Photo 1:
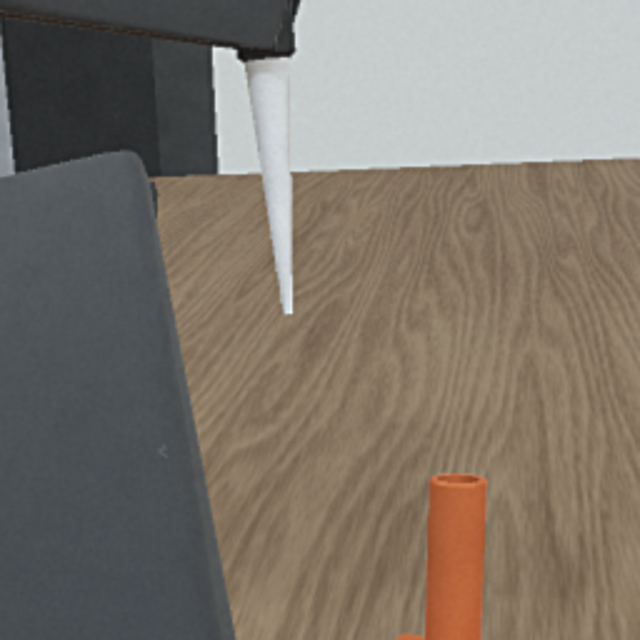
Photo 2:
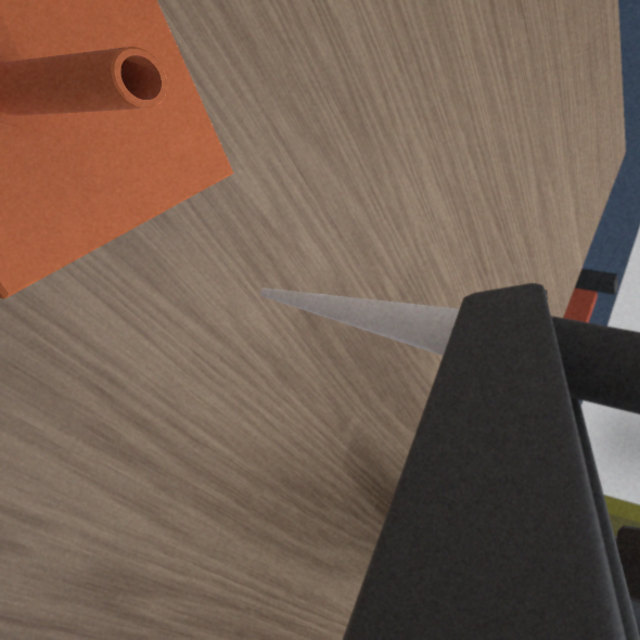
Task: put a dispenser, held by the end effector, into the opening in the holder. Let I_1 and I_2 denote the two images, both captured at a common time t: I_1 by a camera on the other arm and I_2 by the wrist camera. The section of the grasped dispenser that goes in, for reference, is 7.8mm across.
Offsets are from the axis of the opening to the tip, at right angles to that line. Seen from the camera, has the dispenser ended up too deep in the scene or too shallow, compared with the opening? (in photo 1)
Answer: Too shallow

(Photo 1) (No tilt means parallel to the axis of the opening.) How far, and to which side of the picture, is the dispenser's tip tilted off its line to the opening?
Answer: 5° to the right

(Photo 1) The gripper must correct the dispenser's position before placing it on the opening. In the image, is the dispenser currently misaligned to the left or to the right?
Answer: To the left
